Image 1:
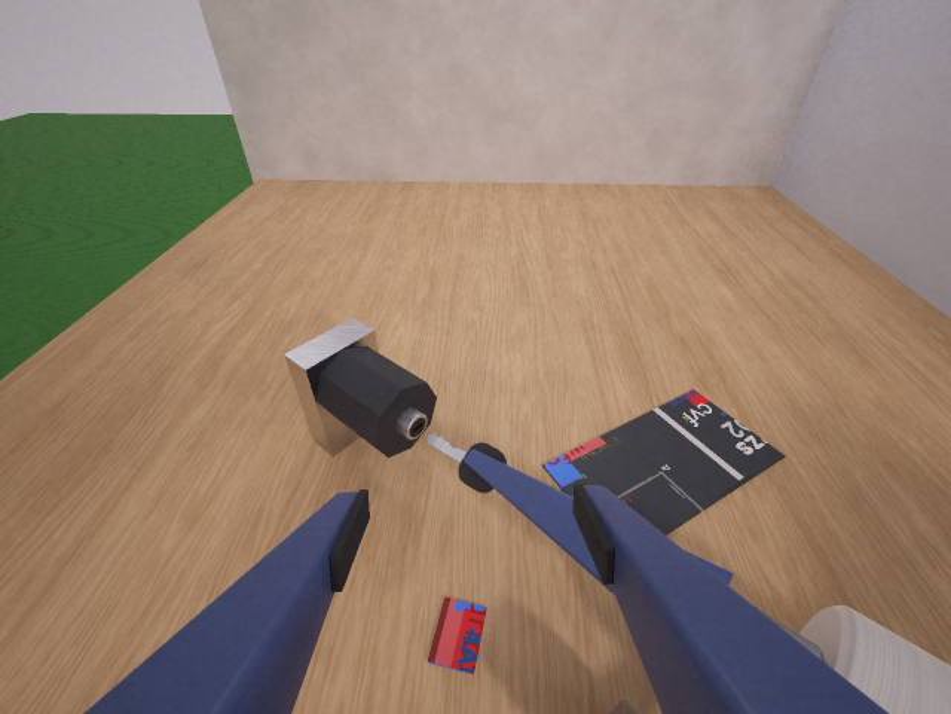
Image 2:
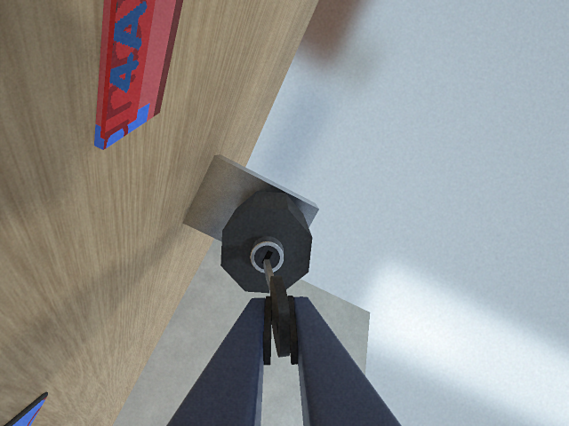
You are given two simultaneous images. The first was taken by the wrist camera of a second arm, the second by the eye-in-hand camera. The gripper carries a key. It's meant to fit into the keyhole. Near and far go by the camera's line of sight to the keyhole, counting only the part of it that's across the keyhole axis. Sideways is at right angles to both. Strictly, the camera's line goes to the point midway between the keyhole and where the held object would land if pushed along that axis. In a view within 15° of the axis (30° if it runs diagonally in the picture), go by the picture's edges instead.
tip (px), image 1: (429, 436)
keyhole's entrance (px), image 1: (417, 427)
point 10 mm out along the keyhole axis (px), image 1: (429, 435)
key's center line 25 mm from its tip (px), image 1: (459, 454)
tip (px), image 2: (266, 264)
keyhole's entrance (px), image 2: (267, 257)
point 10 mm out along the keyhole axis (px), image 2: (266, 265)
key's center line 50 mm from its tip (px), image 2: (282, 328)
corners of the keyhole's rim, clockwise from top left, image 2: (268, 250), (273, 252), (266, 265), (261, 262)
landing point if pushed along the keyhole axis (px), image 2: (266, 256)
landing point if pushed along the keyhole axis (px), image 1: (417, 428)

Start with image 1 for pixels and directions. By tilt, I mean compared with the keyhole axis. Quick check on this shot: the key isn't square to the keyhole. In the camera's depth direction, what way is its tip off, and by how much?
Away from the camera, 8.0°

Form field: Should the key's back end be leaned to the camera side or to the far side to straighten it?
The back end should be leaned 8.0° to the far side.

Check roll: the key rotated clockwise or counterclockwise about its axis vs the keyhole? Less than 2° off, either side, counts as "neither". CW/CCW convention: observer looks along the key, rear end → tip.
counterclockwise

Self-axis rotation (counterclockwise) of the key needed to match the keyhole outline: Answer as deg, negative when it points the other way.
-28.4

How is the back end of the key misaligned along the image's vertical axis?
Tilted up

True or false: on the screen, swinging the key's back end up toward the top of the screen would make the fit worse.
True
